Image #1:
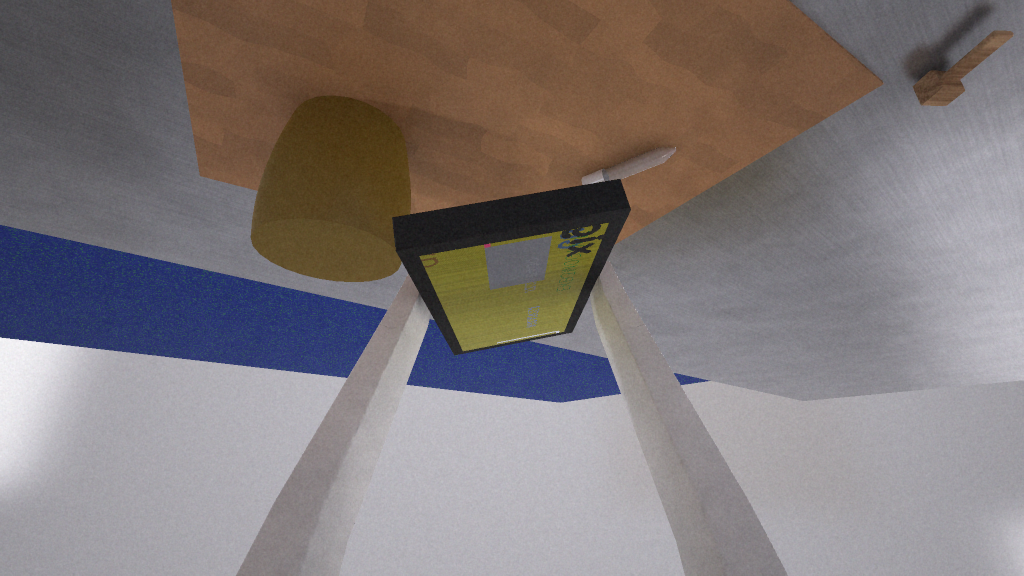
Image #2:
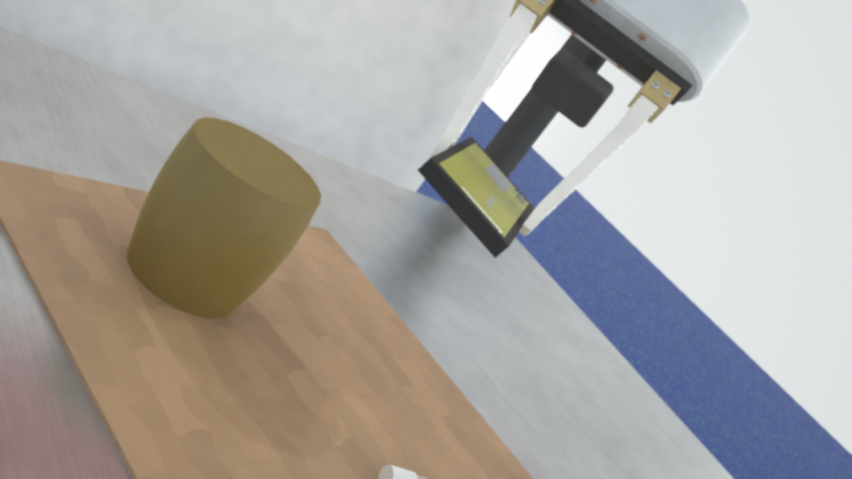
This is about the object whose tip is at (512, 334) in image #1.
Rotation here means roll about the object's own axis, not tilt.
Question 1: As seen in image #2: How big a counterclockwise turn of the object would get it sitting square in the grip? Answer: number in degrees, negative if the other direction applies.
11

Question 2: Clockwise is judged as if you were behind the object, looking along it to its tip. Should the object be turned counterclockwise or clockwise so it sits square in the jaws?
Clockwise

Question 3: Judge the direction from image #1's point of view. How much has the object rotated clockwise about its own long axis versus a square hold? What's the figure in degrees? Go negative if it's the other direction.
-11

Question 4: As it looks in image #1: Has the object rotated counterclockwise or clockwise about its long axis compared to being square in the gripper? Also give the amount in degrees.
Counterclockwise, 11°
